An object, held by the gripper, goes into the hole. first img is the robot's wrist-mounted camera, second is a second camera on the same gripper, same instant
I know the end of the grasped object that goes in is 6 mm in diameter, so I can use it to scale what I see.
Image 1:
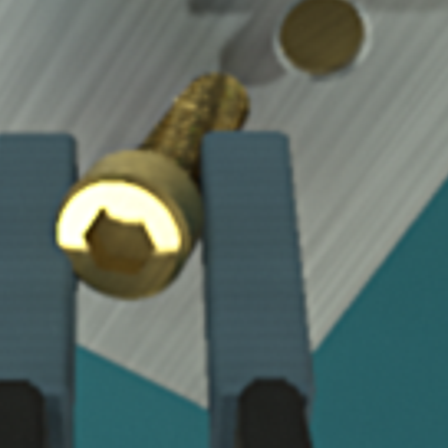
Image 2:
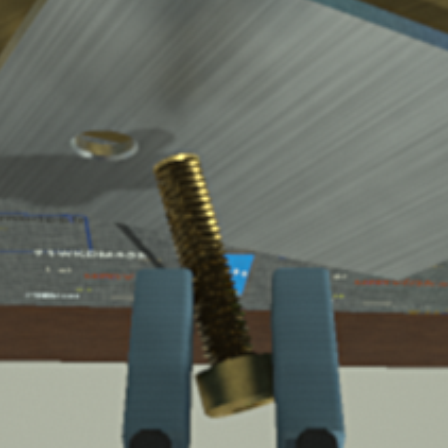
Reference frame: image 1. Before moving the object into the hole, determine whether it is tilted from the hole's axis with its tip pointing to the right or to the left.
Right

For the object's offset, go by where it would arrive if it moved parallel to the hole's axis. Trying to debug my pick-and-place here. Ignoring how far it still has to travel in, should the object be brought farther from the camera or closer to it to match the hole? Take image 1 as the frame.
Closer

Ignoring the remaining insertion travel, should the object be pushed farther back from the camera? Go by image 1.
No.

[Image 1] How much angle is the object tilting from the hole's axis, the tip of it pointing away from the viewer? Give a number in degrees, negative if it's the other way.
9
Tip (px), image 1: [217, 104]
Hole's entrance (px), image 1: [322, 37]
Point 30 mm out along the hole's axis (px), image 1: [376, 189]
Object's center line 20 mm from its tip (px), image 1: [158, 185]
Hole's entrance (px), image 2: [104, 145]
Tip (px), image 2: [175, 163]
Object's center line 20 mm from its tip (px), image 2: [220, 320]
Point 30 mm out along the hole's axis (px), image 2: [94, 378]
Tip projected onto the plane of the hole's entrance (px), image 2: [176, 129]
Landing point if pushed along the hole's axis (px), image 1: [214, 83]
